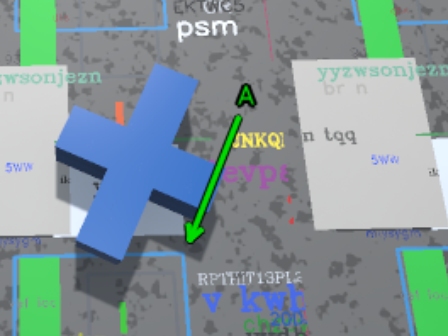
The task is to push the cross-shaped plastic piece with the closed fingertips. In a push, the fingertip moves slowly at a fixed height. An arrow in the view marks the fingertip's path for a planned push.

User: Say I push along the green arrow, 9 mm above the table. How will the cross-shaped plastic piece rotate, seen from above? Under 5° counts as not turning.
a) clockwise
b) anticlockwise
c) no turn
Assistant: a
